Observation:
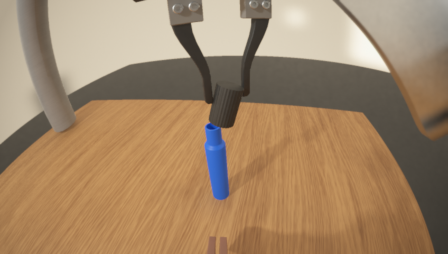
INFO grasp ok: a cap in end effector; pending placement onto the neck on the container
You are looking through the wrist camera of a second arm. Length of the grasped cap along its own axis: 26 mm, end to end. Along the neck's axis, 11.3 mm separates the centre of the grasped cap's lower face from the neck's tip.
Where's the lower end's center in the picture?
[221, 121]
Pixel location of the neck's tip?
[212, 126]
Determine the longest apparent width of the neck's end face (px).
16 px
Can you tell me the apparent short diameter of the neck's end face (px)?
8 px
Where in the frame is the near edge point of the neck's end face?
[213, 130]
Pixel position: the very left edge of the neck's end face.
[204, 126]
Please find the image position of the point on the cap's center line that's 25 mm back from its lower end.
[229, 87]
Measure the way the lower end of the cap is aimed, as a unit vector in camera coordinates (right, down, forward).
[-0.23, 0.85, 0.48]
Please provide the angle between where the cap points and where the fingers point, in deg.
18 degrees
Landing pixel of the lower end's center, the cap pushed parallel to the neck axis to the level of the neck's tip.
[222, 135]
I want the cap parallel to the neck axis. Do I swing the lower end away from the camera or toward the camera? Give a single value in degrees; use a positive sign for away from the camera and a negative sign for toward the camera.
1
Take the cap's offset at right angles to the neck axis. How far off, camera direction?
14 mm too close to the camera.
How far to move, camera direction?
14 mm away from the camera.
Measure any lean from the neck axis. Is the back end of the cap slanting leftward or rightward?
It slants rightward.
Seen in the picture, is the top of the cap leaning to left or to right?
right
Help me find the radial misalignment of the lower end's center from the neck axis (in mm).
15 mm
